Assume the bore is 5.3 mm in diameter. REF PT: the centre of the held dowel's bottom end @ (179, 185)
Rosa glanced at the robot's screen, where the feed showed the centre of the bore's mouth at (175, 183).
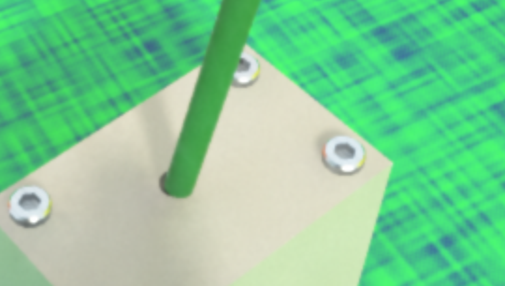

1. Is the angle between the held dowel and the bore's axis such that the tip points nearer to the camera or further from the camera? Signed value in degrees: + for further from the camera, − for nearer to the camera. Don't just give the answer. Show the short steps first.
Tip at (179, 185)
30 mm back along its center line: (219, 64)
If it were straight, that would be at (187, 54)
The difference has a component of 6.2 px nearer to the camera
At about 5.45 px/mm, that's 6.2 / 5.45 = 1.1 mm
Its top leans asin(1.1 / 30) = 2° that way, so its tip points further from the camera
Answer: +2
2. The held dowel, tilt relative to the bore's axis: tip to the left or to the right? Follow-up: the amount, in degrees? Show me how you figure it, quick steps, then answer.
Tip at (179, 185)
30 mm back along its center line: (219, 64)
If it were straight, that would be at (187, 54)
The difference has a component of 32.7 px to the right
At about 7.44 px/mm, that's 32.7 / 7.44 = 4.4 mm
Its top leans asin(4.4 / 30) = 8° that way, so its tip points to the left
Answer: left, 8°
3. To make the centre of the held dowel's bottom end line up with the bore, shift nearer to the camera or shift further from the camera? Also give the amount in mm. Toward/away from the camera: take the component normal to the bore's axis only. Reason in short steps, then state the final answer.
Tip at (179, 185), bore at (175, 183)
Gap along the axis ≈ 1.6 mm
Pushed straight in, it lands at (178, 191)
Its miss has a component of 8.2 px nearer to the camera
Scale that way ≈ 5.2 px/mm
Offset = 8.2 / 5.2 = 1.6 mm
Answer: further, 1.6 mm
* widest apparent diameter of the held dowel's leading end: 30 px
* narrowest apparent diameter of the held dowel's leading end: 25 px
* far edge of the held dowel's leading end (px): (179, 173)
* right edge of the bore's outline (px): (192, 184)
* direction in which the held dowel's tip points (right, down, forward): [-0.12, 0.62, 0.77]
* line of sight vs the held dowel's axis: 35°
